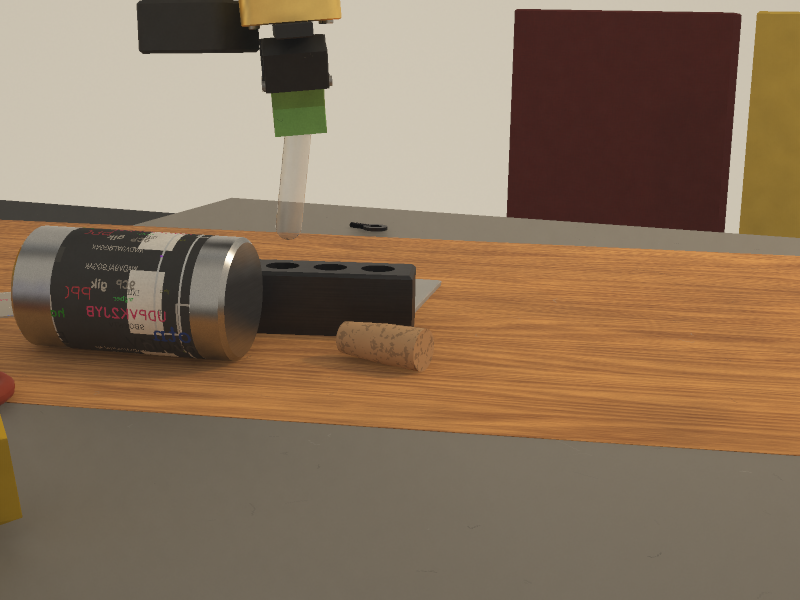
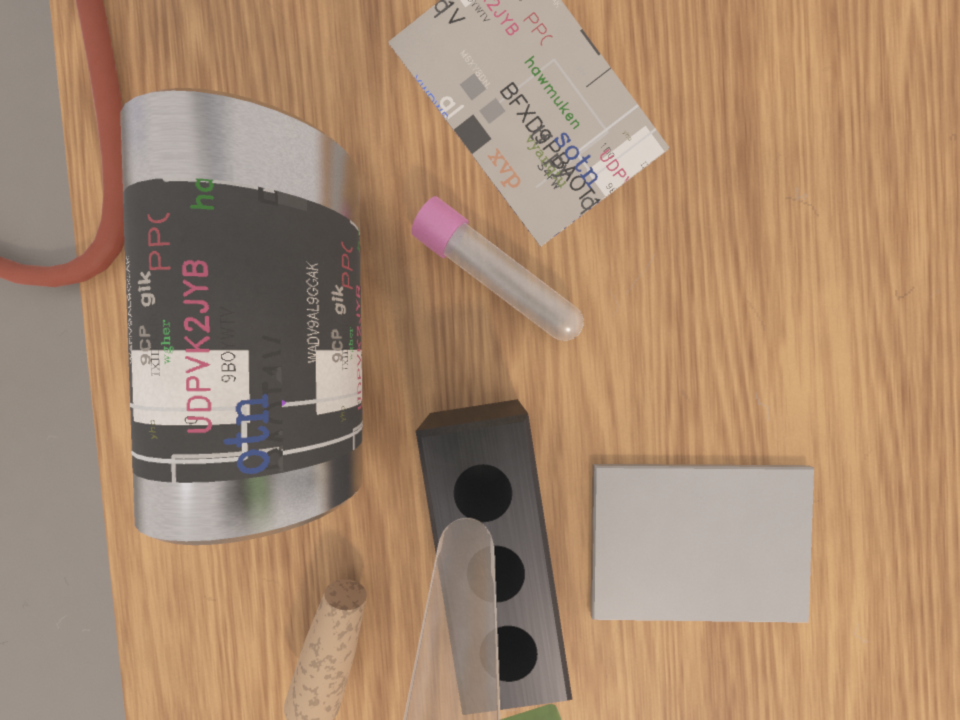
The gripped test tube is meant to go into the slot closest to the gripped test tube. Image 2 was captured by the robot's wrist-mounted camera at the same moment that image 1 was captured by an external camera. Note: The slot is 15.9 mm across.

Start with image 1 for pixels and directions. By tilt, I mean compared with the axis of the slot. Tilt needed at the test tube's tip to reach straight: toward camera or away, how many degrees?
Toward, 2°
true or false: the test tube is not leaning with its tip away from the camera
false
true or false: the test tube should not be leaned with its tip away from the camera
true
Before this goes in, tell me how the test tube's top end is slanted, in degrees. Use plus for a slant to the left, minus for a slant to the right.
-6°
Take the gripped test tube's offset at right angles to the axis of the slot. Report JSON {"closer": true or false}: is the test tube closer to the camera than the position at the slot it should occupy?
{"closer": true}
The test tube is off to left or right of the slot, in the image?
Right
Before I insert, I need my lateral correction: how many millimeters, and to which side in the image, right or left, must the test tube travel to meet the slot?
2 mm, left
